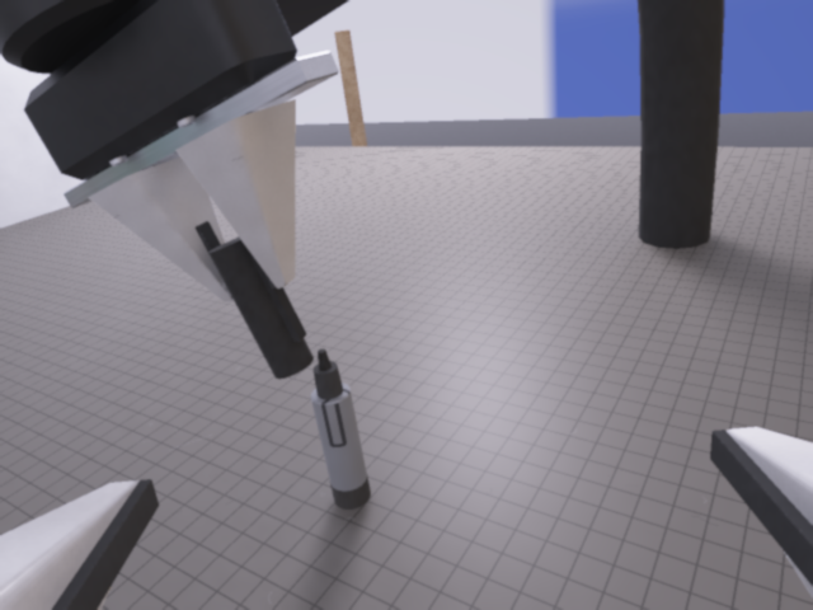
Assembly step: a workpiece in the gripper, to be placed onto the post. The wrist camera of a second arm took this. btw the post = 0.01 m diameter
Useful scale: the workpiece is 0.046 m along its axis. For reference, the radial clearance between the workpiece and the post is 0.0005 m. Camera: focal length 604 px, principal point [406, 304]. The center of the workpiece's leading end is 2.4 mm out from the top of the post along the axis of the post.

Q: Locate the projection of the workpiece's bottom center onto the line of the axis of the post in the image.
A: [320, 344]

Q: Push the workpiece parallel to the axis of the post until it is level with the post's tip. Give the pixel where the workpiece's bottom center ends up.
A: [296, 373]

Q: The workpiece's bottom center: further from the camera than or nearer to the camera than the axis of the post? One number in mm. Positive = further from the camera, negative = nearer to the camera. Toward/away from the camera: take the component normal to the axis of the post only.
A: -12

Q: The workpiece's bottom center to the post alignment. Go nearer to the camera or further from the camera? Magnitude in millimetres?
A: further, 12 mm

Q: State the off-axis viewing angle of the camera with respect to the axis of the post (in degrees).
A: 62°

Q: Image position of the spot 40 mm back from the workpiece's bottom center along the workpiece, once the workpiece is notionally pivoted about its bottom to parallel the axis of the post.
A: [268, 257]

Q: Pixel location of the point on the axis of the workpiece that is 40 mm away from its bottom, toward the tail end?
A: [239, 261]

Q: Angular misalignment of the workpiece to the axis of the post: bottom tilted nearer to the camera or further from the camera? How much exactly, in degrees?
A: nearer, 11°

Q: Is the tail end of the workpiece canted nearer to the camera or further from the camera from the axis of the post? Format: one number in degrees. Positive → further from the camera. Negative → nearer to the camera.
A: 11

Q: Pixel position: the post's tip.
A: [321, 350]

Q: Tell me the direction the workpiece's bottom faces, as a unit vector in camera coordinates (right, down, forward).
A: [0.39, 0.88, 0.29]

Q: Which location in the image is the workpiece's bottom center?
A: [294, 367]

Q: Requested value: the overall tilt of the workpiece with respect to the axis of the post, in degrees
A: 17°
